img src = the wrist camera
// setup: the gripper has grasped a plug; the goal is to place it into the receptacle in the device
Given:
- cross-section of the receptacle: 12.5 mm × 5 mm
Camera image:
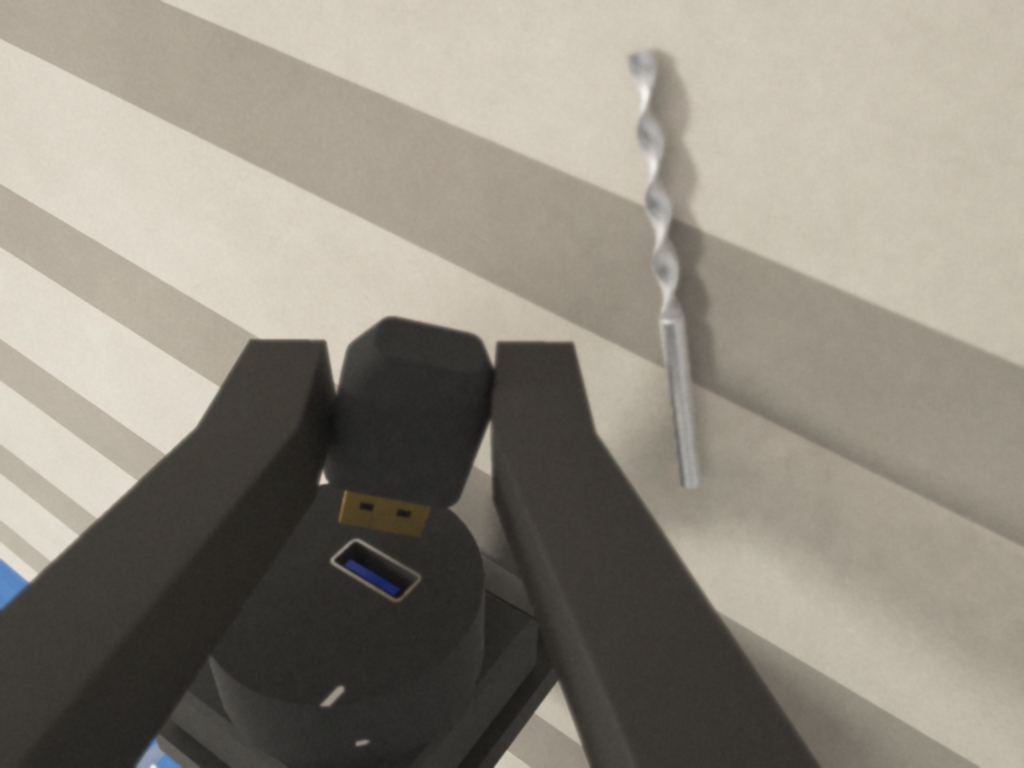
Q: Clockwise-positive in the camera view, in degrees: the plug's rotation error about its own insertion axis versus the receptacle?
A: -33°
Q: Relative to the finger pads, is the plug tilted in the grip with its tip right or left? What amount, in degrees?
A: left, 15°
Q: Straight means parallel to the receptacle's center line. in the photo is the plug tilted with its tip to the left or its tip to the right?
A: left
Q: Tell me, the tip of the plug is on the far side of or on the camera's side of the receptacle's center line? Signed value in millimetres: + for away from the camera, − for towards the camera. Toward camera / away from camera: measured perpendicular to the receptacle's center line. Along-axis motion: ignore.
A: 4
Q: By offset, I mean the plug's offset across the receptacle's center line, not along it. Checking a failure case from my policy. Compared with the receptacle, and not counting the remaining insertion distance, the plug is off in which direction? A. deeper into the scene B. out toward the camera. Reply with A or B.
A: A
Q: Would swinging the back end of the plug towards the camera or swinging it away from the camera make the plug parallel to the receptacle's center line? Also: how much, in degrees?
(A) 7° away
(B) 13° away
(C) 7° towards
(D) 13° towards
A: B
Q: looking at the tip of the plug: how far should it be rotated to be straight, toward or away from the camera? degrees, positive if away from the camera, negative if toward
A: -13°
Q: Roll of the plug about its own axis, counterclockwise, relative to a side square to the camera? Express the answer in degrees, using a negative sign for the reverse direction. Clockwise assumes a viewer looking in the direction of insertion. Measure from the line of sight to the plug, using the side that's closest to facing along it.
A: 5
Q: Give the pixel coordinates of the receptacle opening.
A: x=375, y=569
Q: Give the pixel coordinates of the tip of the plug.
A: x=381, y=517
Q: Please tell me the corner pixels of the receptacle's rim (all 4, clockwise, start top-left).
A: x=332, y=561, x=355, y=540, x=419, y=577, x=397, y=600
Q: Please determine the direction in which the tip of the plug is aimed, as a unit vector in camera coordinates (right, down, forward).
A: [-0.26, 0.64, 0.72]
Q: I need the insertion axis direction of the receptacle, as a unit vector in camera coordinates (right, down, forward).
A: [-0.02, 0.80, 0.61]
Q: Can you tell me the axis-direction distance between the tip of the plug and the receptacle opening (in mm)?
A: 6 mm
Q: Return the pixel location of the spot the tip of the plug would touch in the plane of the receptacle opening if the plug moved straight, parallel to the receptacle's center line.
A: x=384, y=545
